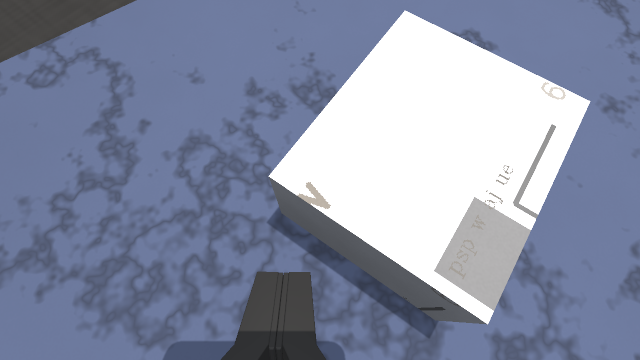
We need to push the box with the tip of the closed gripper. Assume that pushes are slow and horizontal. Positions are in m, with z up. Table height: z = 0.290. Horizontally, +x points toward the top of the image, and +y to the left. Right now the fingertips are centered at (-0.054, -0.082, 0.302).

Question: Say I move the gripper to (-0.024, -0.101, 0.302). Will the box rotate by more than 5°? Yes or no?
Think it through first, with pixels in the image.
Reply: The push goes from (284, 286) to (341, 196).
In the image, it goes mostly up.
The center of mass is at (419, 162). Projected to the push's height, it's at (415, 169).
The push's line passes left of the center of mass.
Pushing up, left of the center of mass, turns it clockwise.
Answer: Yes

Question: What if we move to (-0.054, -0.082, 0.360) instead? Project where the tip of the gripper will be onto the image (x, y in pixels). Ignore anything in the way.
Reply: (251, 258)

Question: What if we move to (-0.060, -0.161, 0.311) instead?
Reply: (553, 304)
